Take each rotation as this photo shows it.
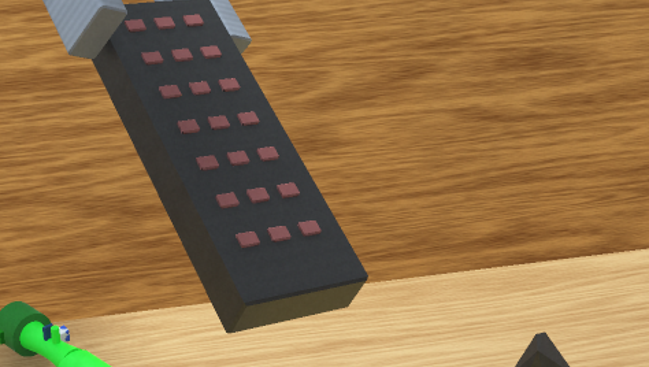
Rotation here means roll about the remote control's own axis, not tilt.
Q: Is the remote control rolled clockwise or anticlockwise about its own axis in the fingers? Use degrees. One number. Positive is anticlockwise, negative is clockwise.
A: +19.1
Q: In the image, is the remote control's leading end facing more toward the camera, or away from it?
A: Toward
